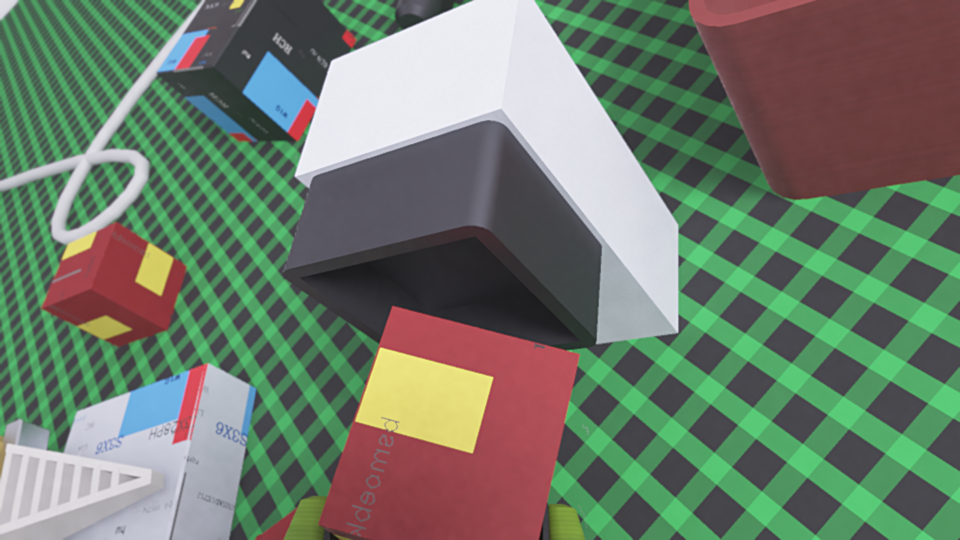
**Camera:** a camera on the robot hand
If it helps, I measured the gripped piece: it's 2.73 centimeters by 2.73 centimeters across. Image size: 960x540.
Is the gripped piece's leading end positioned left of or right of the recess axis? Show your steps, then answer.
Leading end at (483,360), recess at (443,310)
Gap along the axis ≈ 7.6 mm
Pushed straight in, it lands at (489,317)
Its miss has a component of 46.4 px right
Scale that way ≈ 6.16 px/mm
Offset = 46.4 / 6.16 = 7.5 mm
Answer: right
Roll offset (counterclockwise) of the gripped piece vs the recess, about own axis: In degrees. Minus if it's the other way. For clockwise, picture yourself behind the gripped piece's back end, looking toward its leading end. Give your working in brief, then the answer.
Across its leading end, its midline runs from (400,338) to (568,382)
Matched to the recess, that would run from (417,357) to (559,363)
So it's rolled about 34° clockwise
Answer: -34
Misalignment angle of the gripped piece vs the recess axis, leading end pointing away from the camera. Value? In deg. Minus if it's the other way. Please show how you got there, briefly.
Leading end at (483,360)
20 mm back along its center line: (448,486)
If it were straight, that would be at (465,486)
The difference has a component of 3.8 px away from the camera
At about 1.8 px/mm, that's 3.8 / 1.8 = 2.1 mm
Its back end leans asin(2.1 / 20) = 6° that way, so its leading end points toward the camera
Answer: -6
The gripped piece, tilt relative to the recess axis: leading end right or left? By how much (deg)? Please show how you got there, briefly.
Leading end at (483,360)
20 mm back along its center line: (448,486)
If it were straight, that would be at (465,486)
The difference has a component of 16.9 px left
At about 6.89 px/mm, that's 16.9 / 6.89 = 2.5 mm
Its back end leans asin(2.5 / 20) = 7° that way, so its leading end points right
Answer: right, 7°
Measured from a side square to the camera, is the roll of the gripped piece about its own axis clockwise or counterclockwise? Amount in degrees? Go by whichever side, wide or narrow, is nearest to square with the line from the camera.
counterclockwise, 4°
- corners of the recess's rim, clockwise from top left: (299,277), (475,236), (580,341), (420,363)
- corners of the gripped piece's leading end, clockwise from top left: (392,305), (579,353), (558,405), (406,364)
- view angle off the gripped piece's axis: 72°
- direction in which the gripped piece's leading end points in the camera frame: [0.26, -0.87, 0.41]
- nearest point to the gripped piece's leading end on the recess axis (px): (436,352)
